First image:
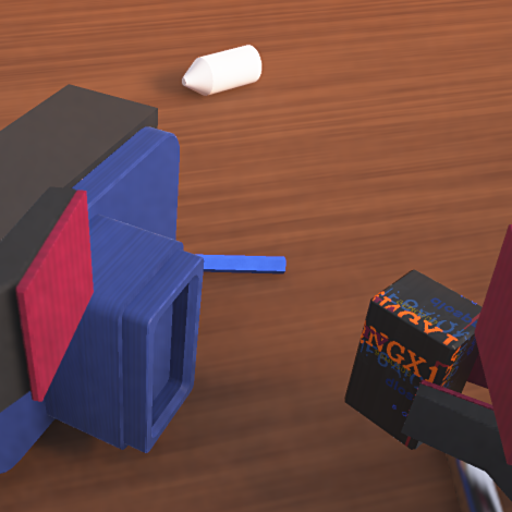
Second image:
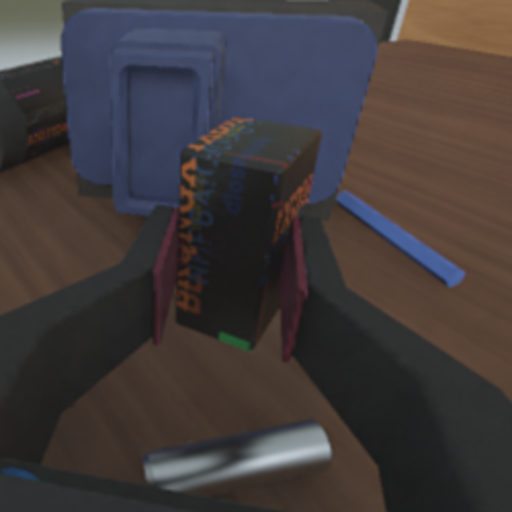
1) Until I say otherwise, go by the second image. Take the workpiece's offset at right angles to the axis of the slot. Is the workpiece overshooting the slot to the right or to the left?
right
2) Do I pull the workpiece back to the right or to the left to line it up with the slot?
left
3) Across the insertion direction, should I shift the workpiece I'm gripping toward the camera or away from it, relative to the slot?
I should shift it away from the camera.
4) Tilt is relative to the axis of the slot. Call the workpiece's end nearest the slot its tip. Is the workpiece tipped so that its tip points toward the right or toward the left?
Its tip points toward the right.
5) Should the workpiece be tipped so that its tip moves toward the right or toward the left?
Its tip should move toward the left.
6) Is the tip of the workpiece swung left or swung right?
It's swung right.
